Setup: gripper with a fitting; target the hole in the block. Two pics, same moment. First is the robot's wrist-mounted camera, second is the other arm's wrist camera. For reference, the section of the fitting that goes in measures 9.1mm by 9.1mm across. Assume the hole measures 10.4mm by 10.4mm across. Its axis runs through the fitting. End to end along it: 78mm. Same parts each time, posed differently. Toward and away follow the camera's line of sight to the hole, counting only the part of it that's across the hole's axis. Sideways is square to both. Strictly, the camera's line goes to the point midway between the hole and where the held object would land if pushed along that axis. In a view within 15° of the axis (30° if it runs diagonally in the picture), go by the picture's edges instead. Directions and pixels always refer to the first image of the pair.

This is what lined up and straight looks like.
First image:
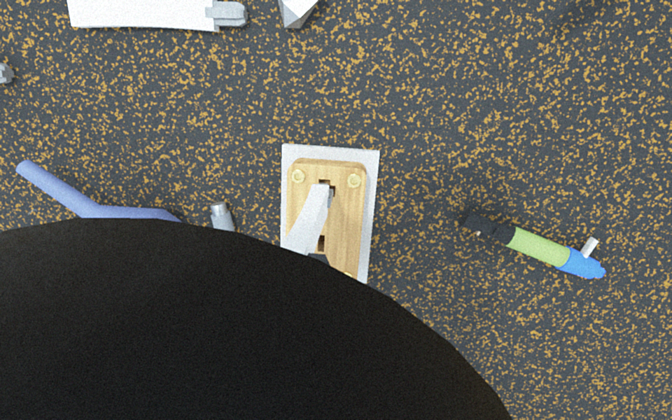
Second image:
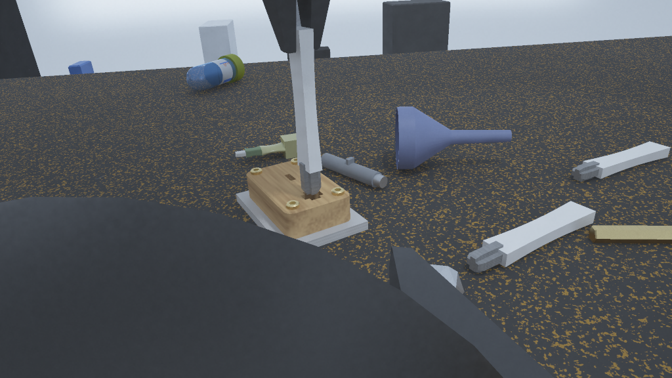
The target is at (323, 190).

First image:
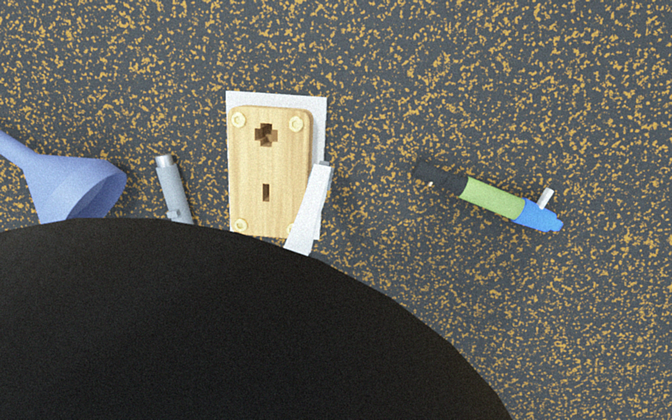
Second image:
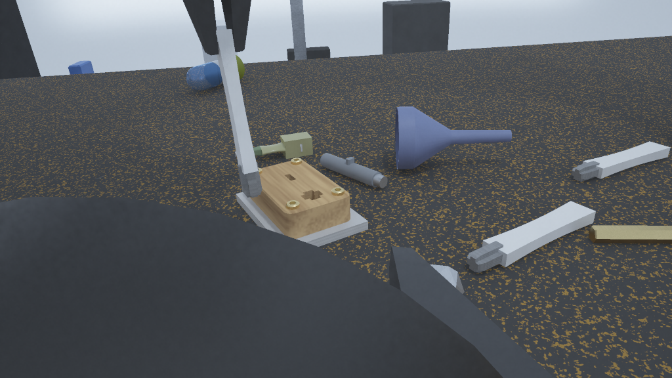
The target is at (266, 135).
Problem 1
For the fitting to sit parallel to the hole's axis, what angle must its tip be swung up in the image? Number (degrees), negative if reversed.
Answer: -9
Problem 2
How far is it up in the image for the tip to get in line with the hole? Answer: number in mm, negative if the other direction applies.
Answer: 14.0
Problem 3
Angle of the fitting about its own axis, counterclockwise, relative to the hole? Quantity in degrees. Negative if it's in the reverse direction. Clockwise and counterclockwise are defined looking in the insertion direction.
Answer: -7
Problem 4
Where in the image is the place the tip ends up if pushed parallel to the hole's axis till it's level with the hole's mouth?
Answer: (324, 167)

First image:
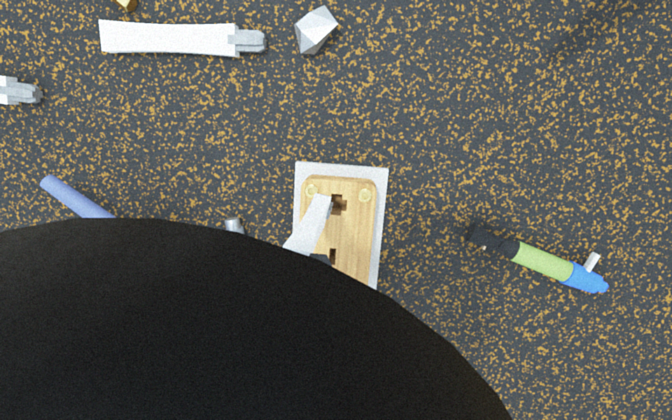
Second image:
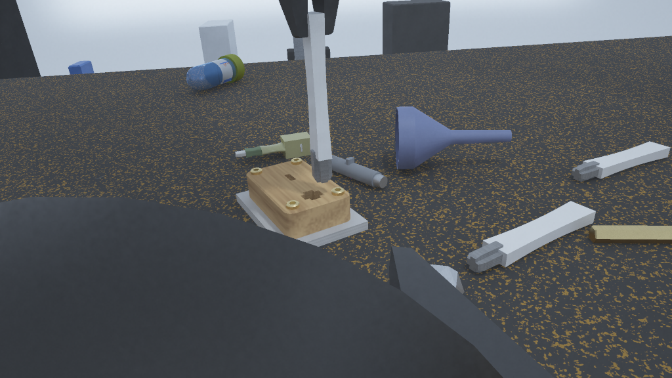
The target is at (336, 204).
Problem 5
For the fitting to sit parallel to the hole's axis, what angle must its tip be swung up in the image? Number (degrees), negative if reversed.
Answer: 0
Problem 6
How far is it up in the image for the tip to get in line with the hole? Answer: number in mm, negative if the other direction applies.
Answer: -2.5
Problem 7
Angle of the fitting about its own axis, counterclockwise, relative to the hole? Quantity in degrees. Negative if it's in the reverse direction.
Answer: -10
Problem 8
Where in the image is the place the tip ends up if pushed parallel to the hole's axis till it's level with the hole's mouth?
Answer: (324, 199)

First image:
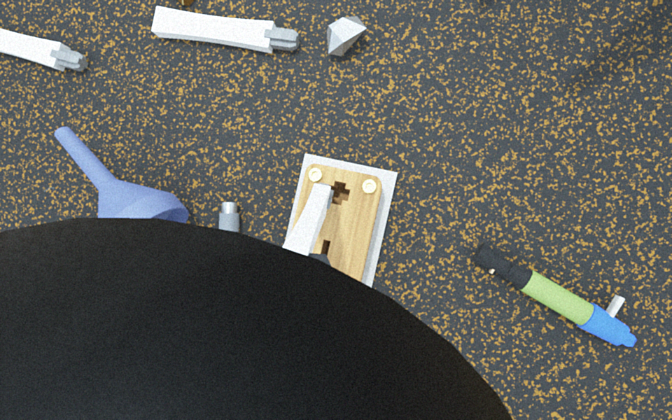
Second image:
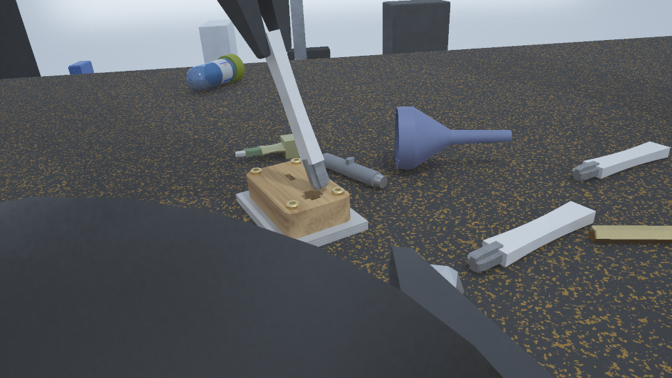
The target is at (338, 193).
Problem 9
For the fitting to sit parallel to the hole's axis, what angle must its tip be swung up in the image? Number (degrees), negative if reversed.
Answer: -21
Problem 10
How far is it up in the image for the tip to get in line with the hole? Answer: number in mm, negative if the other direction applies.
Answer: -0.6
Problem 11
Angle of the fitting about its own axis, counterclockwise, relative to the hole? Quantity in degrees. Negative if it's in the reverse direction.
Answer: 0
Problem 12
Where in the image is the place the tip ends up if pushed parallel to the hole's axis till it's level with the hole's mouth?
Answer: (324, 191)

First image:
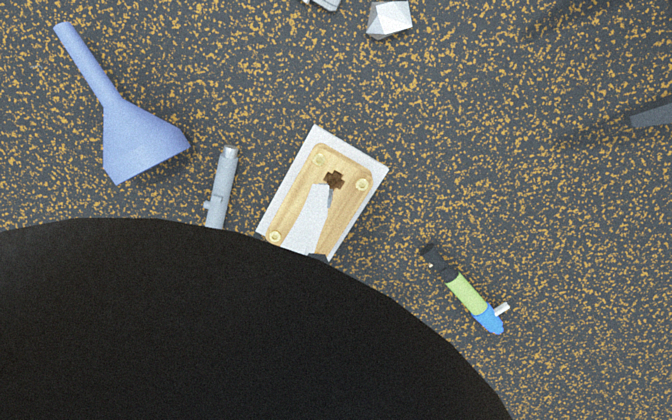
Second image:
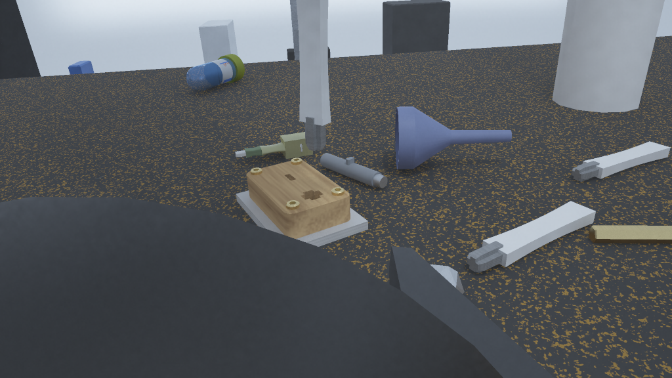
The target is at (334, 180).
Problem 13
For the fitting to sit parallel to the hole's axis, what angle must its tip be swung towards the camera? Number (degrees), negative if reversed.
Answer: 1
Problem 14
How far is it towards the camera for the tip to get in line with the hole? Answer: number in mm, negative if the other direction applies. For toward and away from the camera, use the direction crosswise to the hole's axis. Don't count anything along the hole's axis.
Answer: -1.1
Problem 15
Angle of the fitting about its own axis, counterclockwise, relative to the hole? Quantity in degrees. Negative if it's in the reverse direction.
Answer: 27
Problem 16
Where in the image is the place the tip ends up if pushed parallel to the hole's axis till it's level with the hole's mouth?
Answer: (326, 177)

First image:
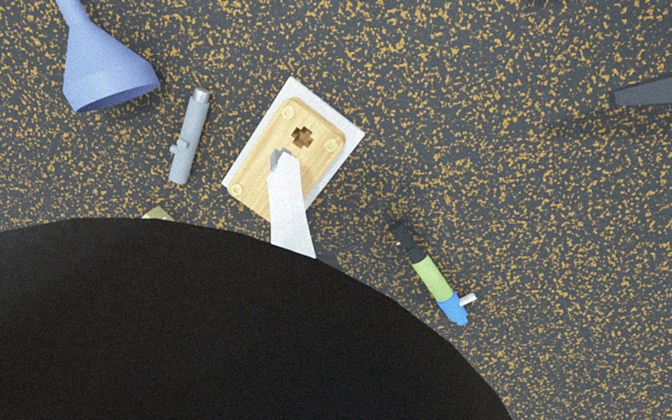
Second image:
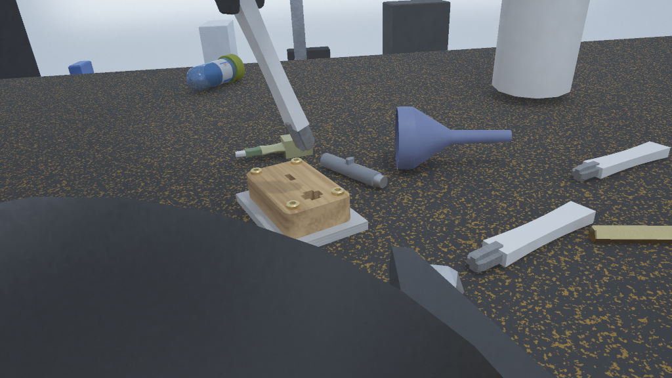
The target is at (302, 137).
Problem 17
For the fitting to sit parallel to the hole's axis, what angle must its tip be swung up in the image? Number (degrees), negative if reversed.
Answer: -11
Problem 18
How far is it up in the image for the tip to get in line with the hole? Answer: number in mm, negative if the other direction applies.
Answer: 2.9
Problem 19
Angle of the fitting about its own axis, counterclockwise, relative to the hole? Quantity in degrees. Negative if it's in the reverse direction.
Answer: 2
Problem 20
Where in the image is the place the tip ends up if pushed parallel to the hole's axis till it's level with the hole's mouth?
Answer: (293, 143)
